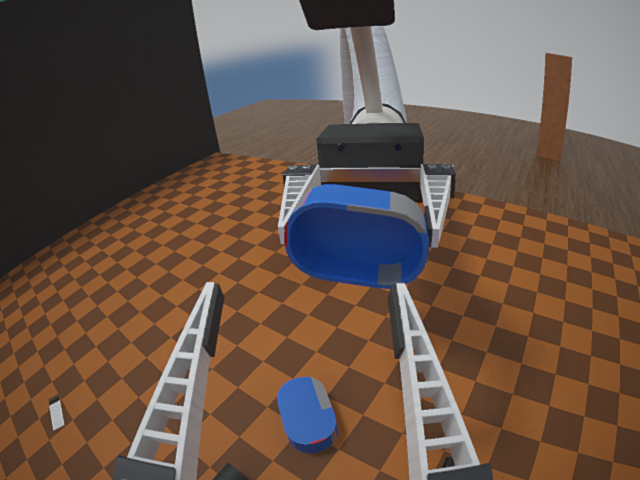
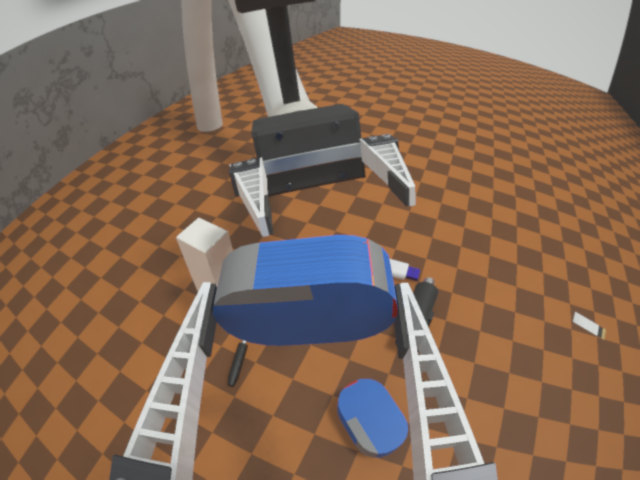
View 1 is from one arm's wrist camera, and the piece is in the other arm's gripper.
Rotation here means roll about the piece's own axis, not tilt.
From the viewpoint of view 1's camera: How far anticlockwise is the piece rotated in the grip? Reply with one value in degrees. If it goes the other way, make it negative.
-8.2
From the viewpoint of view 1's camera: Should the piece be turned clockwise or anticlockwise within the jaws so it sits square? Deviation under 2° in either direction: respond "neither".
anticlockwise
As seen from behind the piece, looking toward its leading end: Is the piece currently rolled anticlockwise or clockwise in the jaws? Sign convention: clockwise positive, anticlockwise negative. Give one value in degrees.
-8.2
